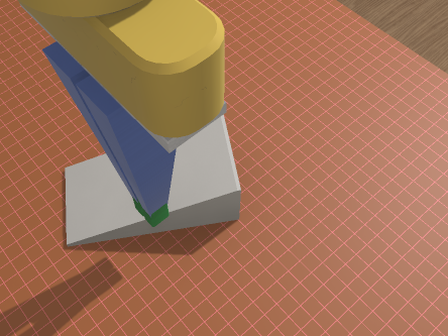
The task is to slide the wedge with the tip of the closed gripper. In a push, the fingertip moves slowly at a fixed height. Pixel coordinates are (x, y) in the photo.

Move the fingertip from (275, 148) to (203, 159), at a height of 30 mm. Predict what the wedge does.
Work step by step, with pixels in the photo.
In the photo, it goes mostly left.
The center of mass is at (171, 180). Projected to the push's height, it's at (168, 164).
The push's line passes through the center of mass.
Pushing left, through the center of mass, slides it with almost no turn.
Answer: It slides along with almost no turn.
